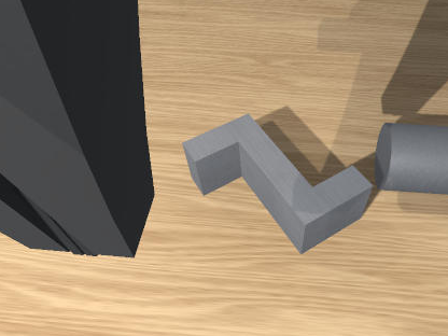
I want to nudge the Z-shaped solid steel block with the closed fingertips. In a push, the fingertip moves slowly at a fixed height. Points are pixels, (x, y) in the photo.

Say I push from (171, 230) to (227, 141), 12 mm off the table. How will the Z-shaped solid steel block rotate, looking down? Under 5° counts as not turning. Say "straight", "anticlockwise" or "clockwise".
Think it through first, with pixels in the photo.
In the photo, it goes mostly up.
The center of mass is at (273, 181).
The push's line passes left of the center of mass.
Pushing up, left of the center of mass, turns it clockwise.
Answer: clockwise
